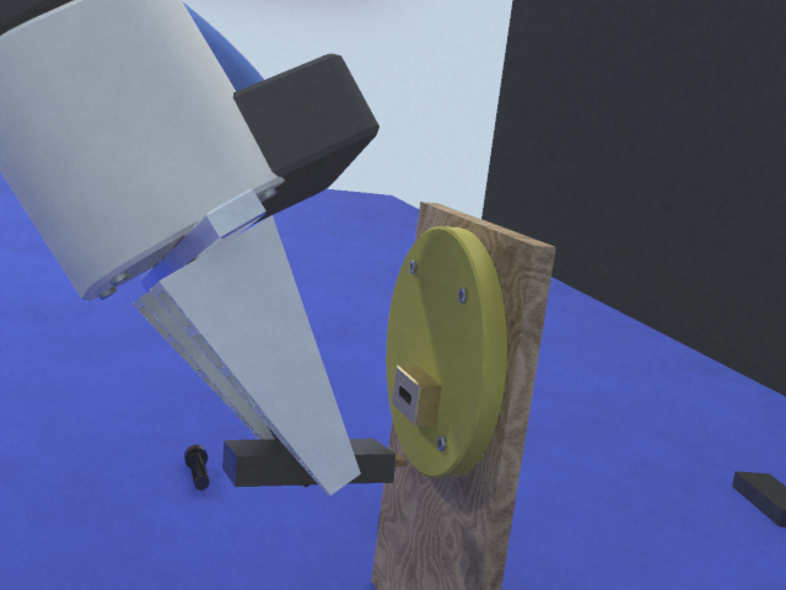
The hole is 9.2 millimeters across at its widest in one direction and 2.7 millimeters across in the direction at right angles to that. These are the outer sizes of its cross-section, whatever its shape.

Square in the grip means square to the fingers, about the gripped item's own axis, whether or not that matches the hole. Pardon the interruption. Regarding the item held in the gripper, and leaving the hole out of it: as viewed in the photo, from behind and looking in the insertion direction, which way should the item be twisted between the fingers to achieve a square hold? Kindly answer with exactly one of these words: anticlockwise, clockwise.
anticlockwise
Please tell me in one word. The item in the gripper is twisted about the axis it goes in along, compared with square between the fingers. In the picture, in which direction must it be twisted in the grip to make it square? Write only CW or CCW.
CCW
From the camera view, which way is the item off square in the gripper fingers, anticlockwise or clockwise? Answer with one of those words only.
clockwise
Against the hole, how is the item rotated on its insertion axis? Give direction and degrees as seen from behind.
Anticlockwise 7.7°
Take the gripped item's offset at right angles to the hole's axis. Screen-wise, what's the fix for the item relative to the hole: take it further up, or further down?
Take it further up on the screen.
